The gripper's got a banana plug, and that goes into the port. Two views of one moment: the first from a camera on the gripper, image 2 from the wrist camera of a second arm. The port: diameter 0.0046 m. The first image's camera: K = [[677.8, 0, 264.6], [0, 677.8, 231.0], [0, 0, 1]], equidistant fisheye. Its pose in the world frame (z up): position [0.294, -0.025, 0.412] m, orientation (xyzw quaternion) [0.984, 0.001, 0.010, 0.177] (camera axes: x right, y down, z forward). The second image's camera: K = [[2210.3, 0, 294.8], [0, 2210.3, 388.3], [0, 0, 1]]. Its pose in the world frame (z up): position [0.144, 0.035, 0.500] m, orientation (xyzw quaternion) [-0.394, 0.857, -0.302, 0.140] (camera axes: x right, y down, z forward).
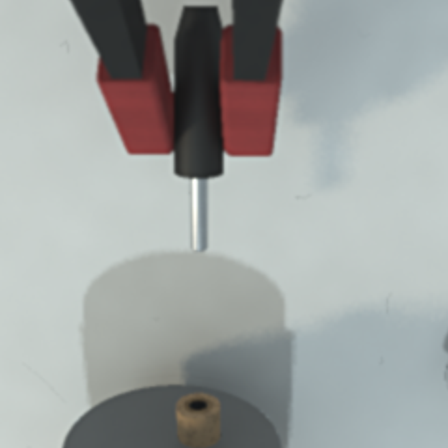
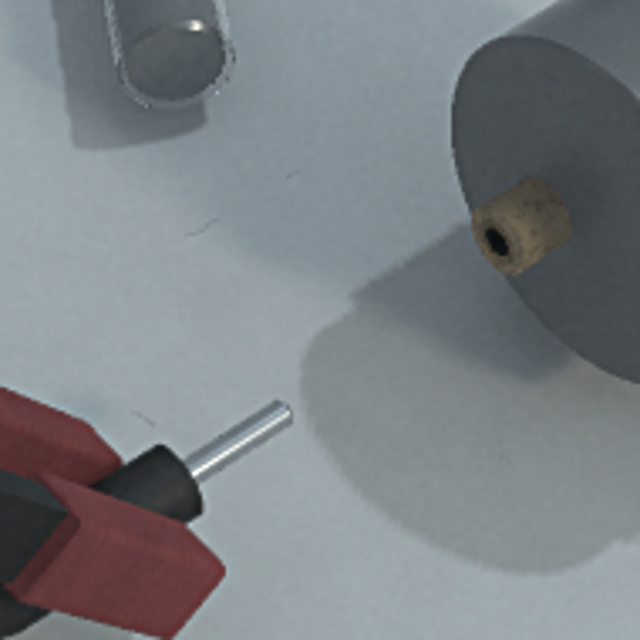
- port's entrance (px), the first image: [198, 405]
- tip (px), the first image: [199, 249]
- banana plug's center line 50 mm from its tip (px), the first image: [200, 22]
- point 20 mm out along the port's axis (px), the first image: [196, 332]
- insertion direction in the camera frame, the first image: [-0.02, 0.94, 0.35]
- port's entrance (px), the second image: [497, 241]
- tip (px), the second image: [286, 410]
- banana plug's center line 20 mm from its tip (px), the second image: [166, 487]
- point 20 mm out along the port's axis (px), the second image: [386, 312]
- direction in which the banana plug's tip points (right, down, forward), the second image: [0.77, -0.49, 0.40]
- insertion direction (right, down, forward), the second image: [0.77, -0.50, 0.40]
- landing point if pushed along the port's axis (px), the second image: [491, 277]
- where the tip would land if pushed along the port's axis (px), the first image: [202, 387]

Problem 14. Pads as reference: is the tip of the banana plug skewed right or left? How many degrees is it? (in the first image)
0°

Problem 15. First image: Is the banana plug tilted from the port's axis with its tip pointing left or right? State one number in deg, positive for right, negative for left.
0

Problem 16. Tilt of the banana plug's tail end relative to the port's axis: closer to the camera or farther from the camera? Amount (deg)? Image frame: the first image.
0°

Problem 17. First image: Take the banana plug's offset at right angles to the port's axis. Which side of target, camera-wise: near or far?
Far.

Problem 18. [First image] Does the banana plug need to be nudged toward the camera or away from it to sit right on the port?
Toward it

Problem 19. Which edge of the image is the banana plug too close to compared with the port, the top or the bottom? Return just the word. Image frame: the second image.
bottom

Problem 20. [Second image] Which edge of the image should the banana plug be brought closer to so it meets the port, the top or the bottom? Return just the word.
top
